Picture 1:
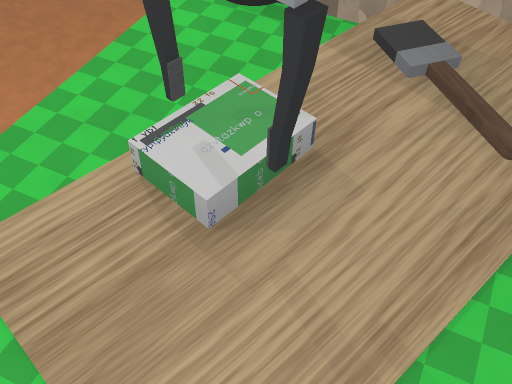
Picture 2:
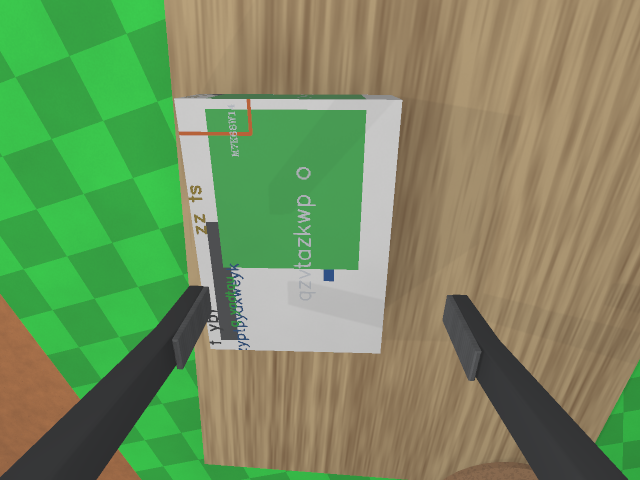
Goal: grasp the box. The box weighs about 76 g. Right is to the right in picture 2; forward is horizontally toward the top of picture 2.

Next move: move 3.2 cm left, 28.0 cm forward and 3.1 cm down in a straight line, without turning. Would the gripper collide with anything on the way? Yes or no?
No
